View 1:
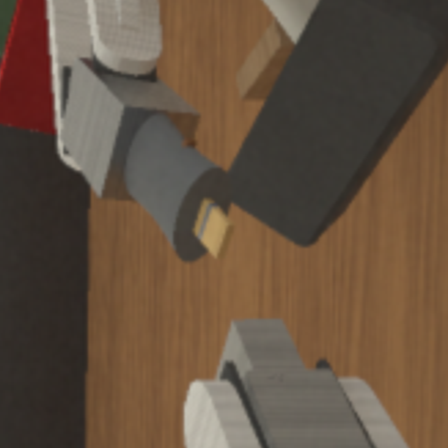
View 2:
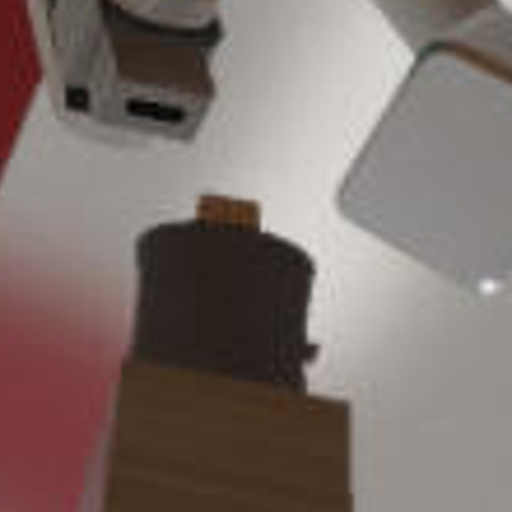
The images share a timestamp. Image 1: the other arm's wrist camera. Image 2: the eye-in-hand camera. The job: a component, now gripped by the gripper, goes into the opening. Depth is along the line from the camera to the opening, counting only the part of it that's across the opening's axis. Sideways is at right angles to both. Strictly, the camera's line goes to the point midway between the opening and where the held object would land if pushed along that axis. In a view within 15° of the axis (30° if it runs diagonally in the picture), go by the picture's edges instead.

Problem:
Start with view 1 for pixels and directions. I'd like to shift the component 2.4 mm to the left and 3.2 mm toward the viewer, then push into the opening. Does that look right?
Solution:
No. That move goes the wrong way. Swing the component's back end 10.5 deg to the right and 5.5 deg toward the viewer, pivoting on its tip. Twist it 9.2 deg clockwise, as seen from its back end. Move the component 2.4 mm to the left and 3.2 mm away from the viewer. Then slide it straight in.

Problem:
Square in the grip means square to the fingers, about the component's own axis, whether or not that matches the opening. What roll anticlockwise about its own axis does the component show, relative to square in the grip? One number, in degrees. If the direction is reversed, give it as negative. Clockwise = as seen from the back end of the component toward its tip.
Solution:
1.6

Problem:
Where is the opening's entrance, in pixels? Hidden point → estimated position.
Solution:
(246,347)

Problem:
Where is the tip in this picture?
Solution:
(225,242)

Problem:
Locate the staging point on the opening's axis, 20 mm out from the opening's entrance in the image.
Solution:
(199,233)

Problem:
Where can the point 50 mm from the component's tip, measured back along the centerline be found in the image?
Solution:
(101,103)

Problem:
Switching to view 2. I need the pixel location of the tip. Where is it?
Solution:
(229,202)

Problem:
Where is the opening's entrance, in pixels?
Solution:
(155,111)

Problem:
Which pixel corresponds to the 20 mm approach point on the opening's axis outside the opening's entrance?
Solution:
(190,248)

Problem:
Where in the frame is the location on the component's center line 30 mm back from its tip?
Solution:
(207,480)

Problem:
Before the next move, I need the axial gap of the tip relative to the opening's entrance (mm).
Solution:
13.2 mm

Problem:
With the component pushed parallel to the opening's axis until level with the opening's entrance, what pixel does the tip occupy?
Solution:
(203,115)

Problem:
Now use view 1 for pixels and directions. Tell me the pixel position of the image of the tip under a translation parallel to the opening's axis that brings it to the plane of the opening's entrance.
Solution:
(260,319)

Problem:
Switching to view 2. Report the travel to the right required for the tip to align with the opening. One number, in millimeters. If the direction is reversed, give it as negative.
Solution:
-3.6
